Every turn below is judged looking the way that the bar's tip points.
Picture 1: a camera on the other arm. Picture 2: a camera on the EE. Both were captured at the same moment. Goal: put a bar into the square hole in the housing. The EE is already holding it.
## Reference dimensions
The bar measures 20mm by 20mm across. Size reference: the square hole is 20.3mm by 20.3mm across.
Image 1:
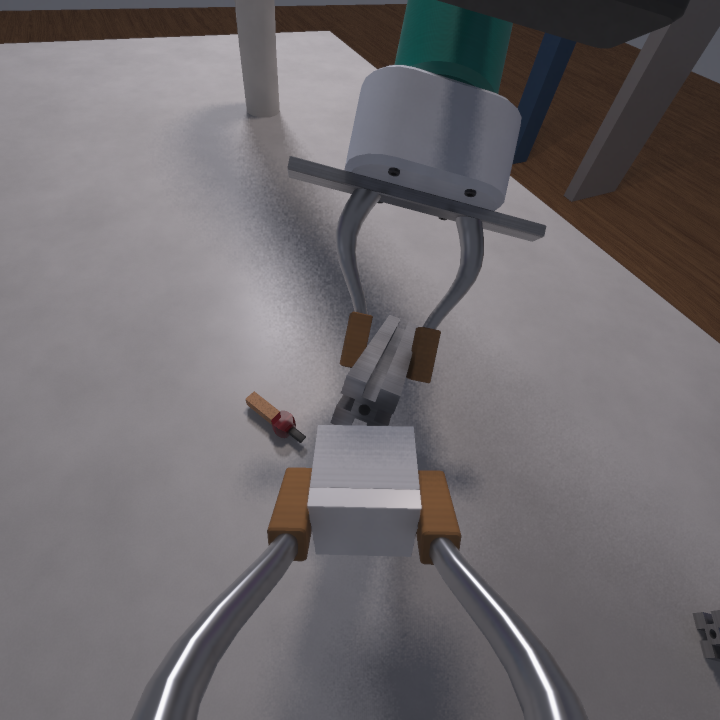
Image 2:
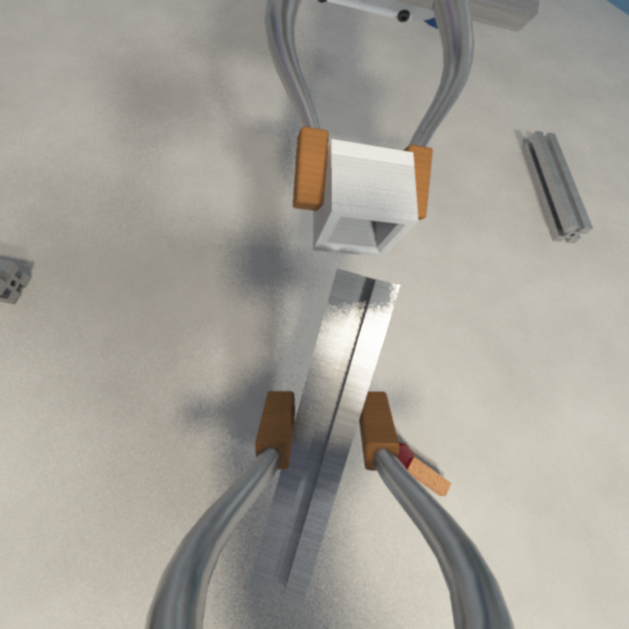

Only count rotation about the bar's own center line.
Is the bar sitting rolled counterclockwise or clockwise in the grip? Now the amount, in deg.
counterclockwise, 4.9°

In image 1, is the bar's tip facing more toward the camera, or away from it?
toward
